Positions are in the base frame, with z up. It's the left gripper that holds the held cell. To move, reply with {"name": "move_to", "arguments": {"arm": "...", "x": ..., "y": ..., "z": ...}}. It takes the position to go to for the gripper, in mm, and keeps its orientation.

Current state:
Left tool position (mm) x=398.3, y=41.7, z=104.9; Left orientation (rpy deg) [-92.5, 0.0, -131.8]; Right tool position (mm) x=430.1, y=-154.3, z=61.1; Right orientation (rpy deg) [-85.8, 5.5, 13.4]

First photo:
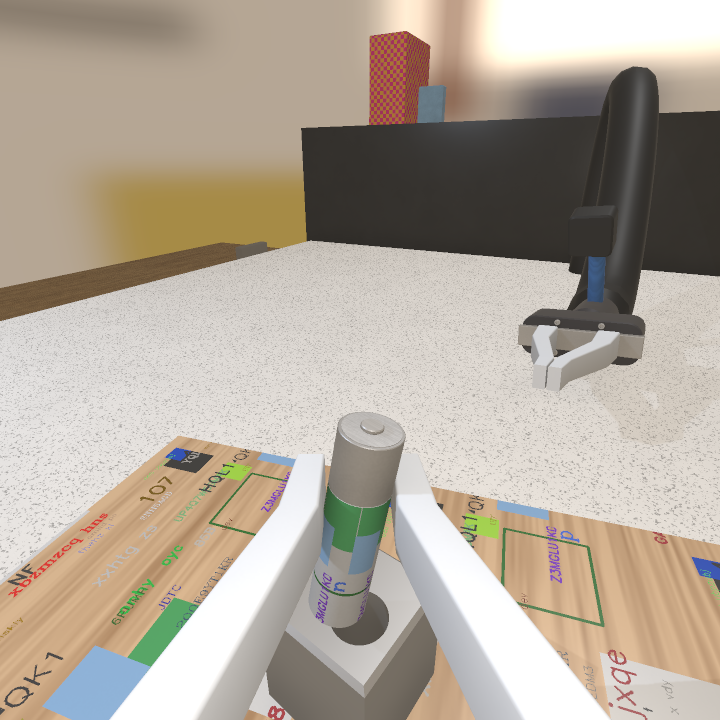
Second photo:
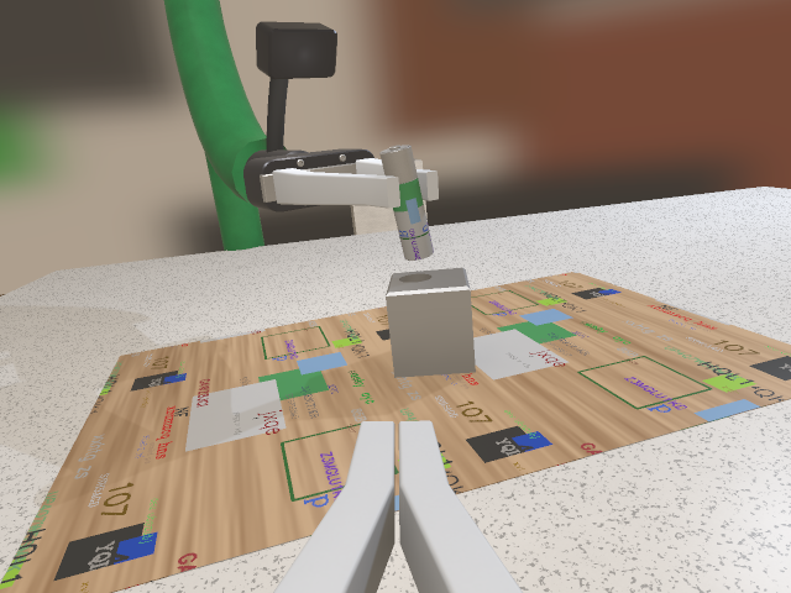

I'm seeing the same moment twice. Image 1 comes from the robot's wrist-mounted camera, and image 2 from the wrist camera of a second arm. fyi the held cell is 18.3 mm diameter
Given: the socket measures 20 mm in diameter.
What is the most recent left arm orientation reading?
[-92.5, 0.0, -131.8]
